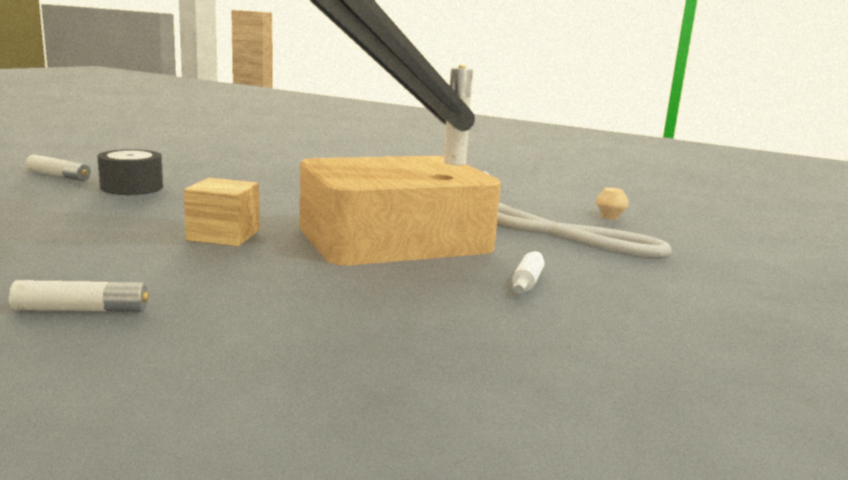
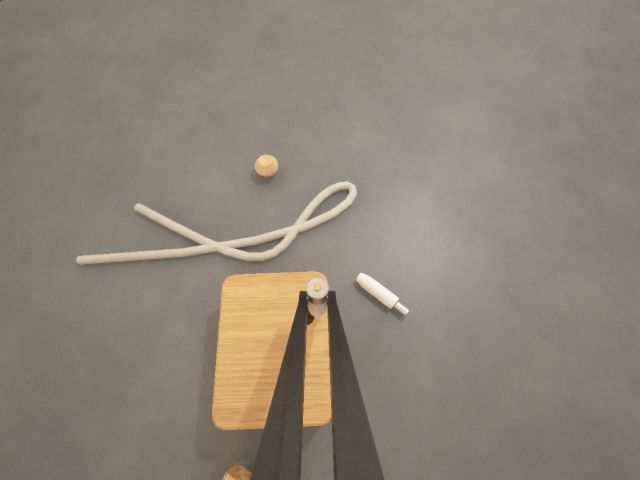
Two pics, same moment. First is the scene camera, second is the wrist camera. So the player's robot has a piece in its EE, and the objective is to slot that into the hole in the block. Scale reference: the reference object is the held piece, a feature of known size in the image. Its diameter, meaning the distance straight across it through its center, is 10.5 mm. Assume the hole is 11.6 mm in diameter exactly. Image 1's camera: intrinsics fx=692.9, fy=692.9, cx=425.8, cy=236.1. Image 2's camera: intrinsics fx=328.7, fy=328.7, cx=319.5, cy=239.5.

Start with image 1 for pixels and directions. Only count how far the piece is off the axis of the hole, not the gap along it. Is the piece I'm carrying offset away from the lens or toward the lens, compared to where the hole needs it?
It's offset toward the lens.
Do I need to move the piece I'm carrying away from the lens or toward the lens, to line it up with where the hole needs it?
I need to move it away from the lens.
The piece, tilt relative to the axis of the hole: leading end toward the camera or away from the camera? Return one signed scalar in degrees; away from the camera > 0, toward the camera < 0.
0
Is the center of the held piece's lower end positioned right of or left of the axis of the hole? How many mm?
right, 5.7 mm
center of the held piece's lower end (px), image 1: (454, 163)
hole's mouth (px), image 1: (441, 177)
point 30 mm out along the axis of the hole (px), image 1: (446, 114)
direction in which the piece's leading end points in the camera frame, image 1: [-0.06, 0.95, 0.30]
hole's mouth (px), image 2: (305, 315)
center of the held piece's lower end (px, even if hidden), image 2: (317, 308)
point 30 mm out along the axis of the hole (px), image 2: (303, 304)
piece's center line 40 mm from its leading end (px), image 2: (317, 289)
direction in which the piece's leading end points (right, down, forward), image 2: [0.00, 0.40, 0.91]
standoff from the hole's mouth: 8.4 mm
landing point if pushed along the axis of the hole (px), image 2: (317, 311)
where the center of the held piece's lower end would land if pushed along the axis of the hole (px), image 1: (453, 180)
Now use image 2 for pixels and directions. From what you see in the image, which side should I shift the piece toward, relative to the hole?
The left
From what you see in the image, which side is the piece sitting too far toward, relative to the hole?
The right
